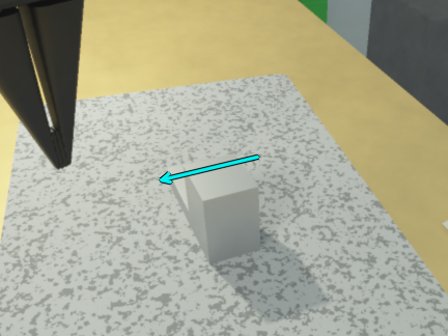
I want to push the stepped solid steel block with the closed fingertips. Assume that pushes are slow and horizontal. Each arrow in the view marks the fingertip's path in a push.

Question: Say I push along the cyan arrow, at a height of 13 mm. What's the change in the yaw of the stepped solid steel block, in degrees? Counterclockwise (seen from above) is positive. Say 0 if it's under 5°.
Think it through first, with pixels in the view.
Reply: The push goes from [257, 156] to [161, 179].
In the view, it goes mostly left.
The center of mass is at [216, 202]. Projected to the push's height, it's at [217, 213].
The push's line passes above the center of mass.
Pushing left, above the center of mass, turns it counterclockwise.
Answer: 36
